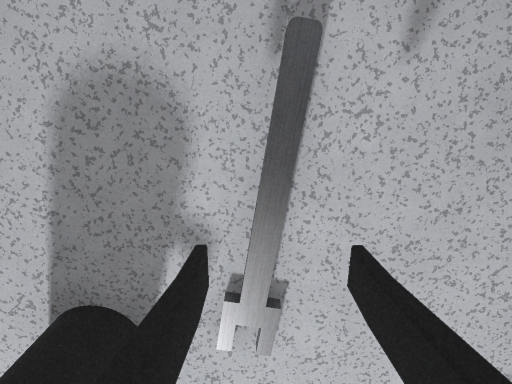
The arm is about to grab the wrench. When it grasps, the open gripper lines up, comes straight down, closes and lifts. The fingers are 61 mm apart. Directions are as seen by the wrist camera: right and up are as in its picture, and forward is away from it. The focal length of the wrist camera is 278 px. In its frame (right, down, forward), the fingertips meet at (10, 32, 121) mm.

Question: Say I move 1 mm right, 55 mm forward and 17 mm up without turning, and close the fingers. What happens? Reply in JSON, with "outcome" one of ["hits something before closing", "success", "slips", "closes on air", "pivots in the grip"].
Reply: {"outcome": "success"}

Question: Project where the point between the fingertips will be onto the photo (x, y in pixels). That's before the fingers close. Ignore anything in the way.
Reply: (273, 216)

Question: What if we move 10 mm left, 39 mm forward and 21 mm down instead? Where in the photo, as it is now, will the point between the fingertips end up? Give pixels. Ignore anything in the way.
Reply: (255, 285)

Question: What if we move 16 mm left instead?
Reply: (242, 266)

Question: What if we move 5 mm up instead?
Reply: (278, 254)

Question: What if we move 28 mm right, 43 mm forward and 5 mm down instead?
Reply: (320, 254)
